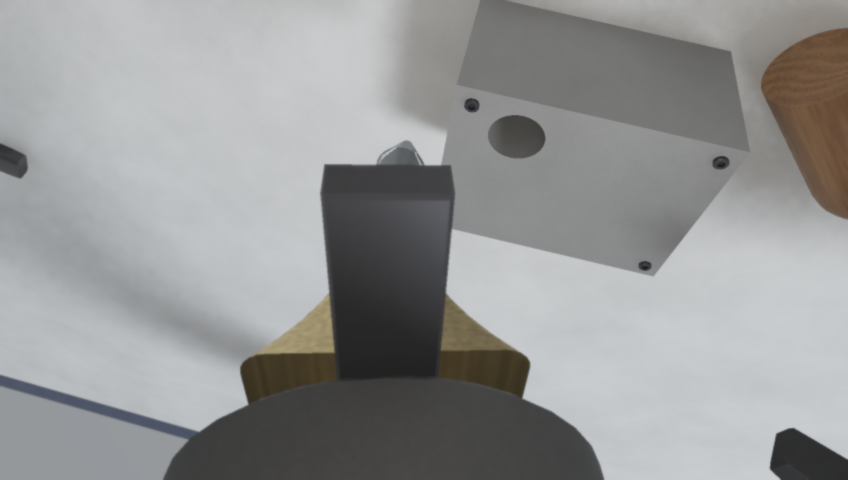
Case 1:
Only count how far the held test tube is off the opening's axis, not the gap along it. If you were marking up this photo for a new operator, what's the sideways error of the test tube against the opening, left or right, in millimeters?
Left, 31 mm
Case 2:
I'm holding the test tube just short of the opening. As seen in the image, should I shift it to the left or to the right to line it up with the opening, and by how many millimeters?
To the right, 31 mm
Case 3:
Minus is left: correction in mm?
31 mm
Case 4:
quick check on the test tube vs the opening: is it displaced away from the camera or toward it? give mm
away from the camera, 7 mm
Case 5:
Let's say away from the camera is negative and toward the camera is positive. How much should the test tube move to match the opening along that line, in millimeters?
+7 mm
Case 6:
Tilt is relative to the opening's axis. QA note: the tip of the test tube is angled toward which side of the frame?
Left
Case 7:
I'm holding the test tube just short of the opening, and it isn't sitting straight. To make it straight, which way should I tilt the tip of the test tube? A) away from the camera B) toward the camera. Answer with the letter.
B
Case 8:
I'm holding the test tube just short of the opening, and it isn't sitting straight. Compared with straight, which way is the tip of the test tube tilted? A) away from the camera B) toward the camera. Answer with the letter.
A
